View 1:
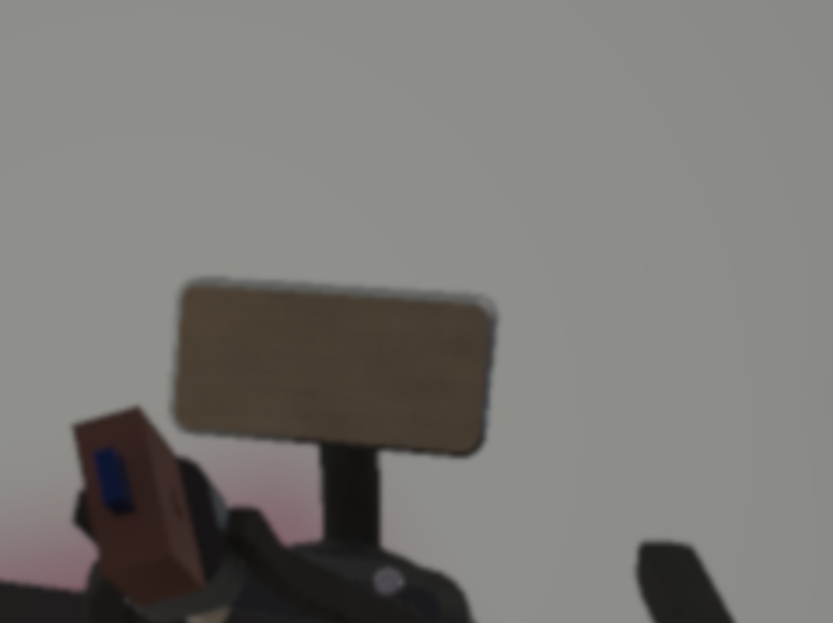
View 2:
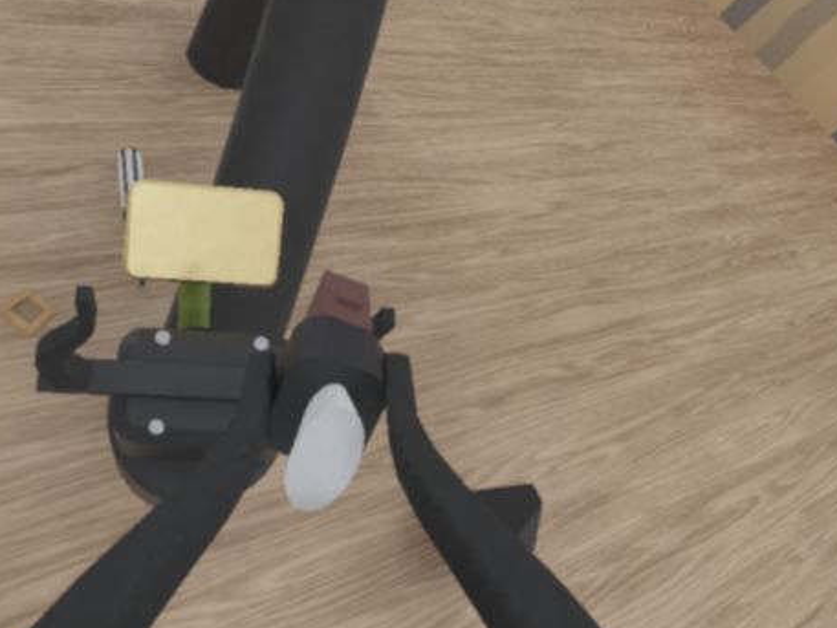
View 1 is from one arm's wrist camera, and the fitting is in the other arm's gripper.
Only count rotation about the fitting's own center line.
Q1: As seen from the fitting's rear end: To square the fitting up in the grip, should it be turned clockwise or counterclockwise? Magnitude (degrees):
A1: Counterclockwise, 22°
